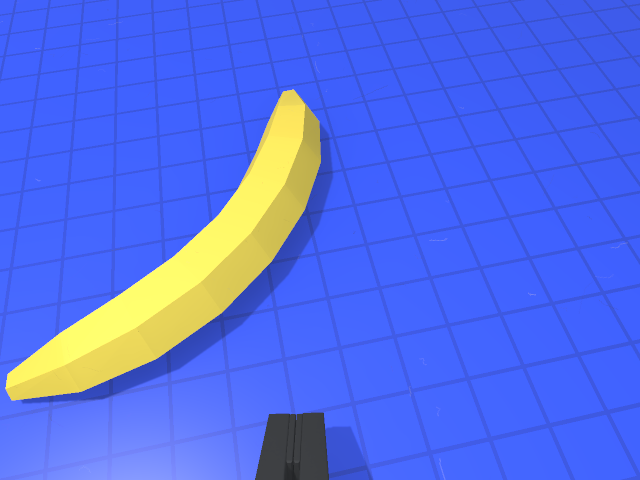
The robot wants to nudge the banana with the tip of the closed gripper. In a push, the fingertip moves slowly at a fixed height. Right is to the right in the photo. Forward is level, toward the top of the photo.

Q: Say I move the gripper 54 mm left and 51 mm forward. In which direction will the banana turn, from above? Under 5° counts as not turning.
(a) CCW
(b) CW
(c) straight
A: b

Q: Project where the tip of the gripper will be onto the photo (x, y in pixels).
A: (138, 278)
